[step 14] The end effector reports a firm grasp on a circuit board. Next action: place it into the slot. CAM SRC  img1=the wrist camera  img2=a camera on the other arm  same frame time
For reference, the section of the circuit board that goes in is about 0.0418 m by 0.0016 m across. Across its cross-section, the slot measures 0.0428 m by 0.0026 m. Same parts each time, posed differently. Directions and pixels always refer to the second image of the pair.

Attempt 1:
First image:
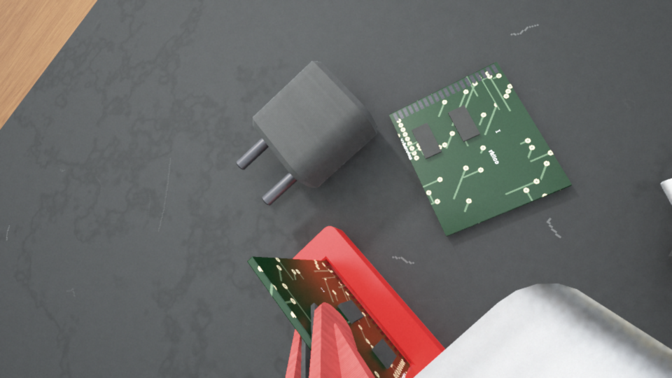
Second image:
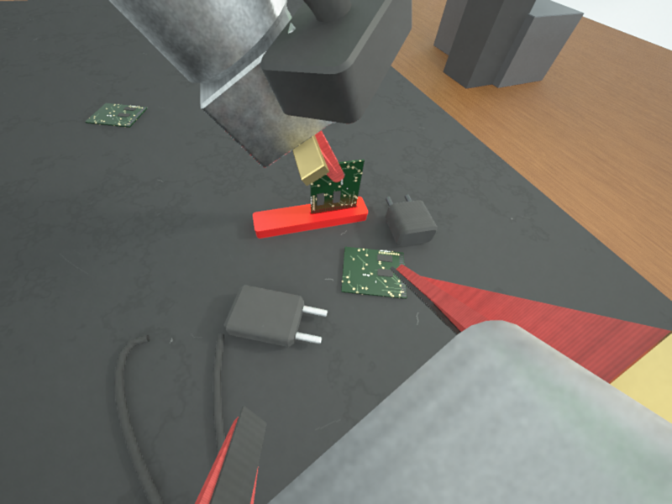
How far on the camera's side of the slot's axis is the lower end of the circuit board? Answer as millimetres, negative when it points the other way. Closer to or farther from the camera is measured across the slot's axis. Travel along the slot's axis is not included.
0.0
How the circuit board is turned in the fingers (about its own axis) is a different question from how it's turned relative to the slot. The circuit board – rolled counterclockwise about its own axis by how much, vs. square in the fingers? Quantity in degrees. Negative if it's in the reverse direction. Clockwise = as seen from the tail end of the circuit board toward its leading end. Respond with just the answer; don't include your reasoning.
0
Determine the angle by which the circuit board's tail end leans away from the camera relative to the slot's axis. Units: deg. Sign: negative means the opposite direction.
0
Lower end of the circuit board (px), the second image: [333, 209]
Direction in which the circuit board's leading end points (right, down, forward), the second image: [-0.07, 0.58, 0.82]

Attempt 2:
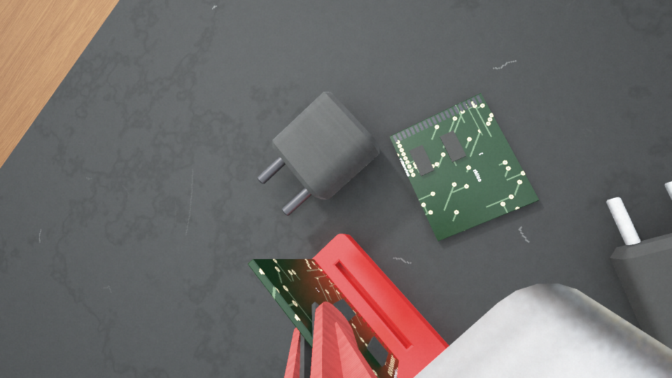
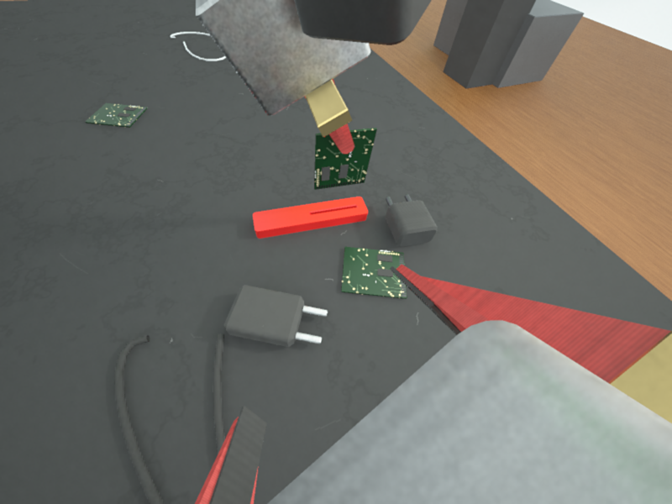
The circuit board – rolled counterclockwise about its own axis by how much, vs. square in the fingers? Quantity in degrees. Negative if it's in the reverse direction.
0
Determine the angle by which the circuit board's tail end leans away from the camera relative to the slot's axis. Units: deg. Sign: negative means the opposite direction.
-4
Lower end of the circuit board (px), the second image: [339, 185]
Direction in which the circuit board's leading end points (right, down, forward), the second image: [-0.09, 0.52, 0.85]

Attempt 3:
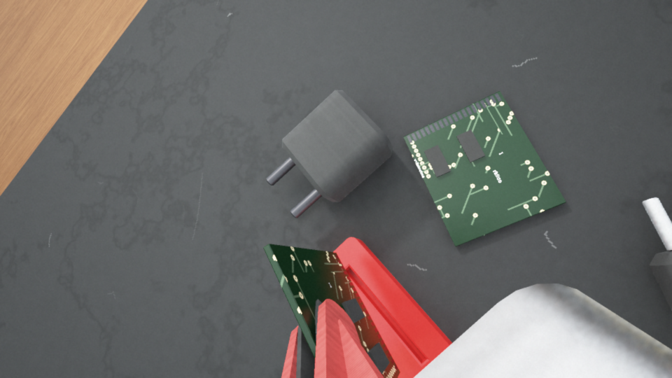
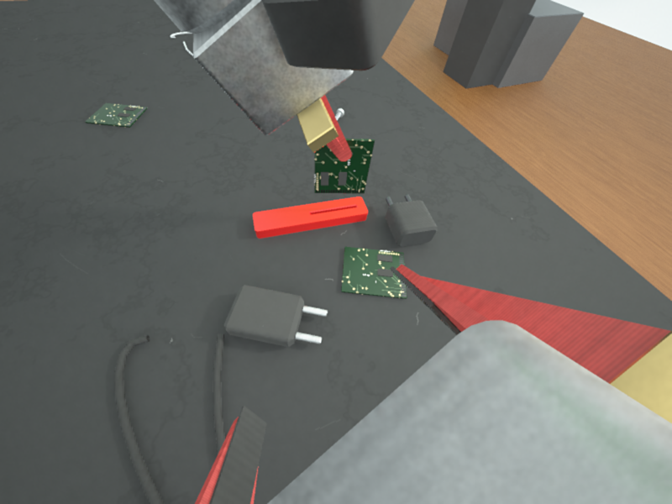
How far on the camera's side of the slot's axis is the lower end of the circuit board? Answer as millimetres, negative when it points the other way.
-1.3
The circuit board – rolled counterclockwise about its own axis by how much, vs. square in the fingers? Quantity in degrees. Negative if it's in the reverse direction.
-12
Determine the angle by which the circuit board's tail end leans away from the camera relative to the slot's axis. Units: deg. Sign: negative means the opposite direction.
0
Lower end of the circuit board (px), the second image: [339, 192]
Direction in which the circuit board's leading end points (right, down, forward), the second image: [-0.06, 0.57, 0.82]
